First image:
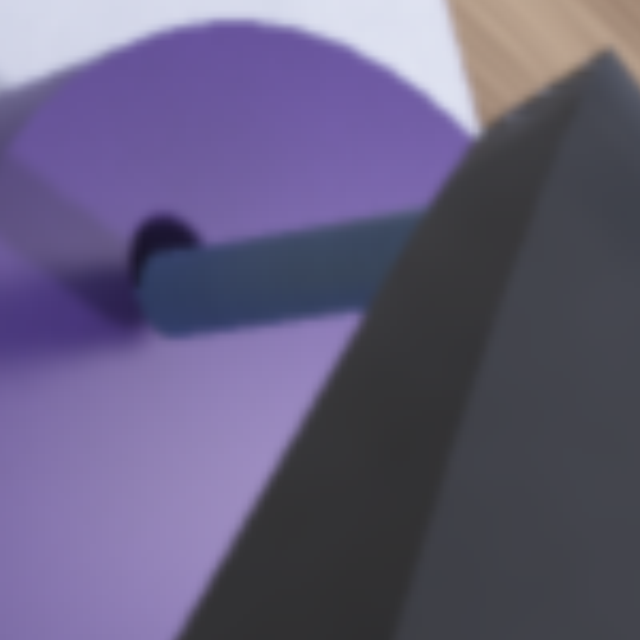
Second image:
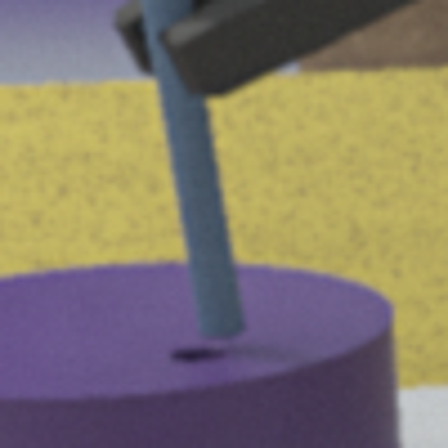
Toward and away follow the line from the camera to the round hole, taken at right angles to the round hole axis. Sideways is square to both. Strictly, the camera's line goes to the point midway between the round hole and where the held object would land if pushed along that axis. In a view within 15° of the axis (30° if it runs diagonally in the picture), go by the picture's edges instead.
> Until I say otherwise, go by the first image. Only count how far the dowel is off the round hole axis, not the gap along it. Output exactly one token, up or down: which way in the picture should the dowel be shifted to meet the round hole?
up
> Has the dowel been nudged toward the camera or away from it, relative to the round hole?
Toward it
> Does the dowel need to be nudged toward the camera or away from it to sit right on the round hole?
Away from it
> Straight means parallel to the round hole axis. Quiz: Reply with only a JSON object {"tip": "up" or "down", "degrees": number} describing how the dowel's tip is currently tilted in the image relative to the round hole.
{"tip": "up", "degrees": 5}
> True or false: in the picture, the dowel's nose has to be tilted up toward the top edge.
False
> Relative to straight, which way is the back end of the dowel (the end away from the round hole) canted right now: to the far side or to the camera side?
Far side
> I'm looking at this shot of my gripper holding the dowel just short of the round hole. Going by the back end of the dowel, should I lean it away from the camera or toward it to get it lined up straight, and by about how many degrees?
Toward the camera, 4°
